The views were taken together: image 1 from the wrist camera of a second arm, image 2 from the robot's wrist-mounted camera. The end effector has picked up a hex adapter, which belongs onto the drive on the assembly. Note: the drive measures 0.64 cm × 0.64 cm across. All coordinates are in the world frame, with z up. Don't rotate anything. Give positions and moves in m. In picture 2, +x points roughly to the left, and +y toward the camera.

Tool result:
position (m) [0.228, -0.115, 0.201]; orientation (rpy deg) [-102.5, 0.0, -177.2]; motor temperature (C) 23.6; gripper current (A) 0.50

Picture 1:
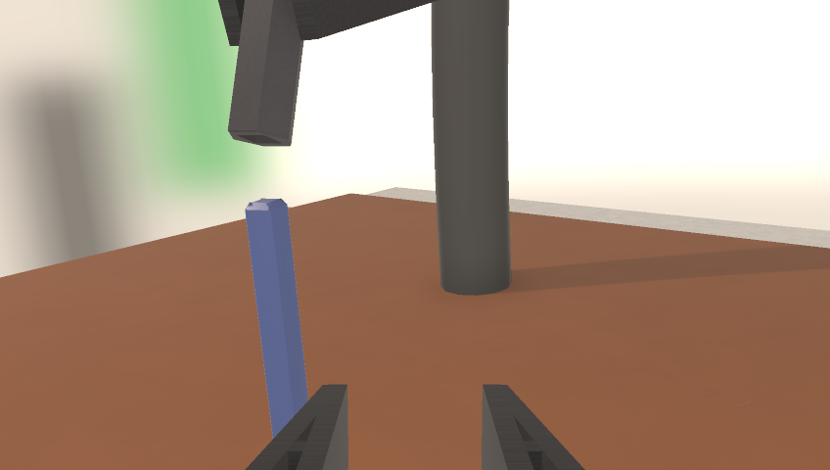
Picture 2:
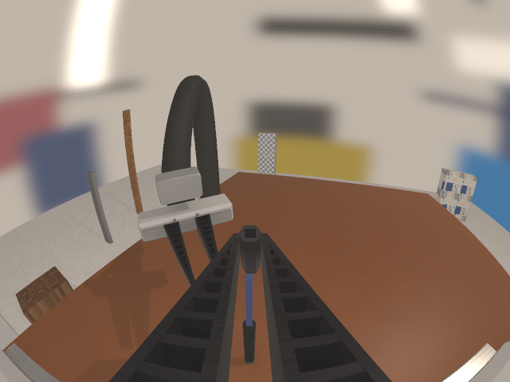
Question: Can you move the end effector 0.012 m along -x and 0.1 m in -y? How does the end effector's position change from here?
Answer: [-0.012, -0.100, 0.000]
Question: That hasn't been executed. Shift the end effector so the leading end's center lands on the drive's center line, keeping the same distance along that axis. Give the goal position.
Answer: [0.230, -0.118, 0.201]
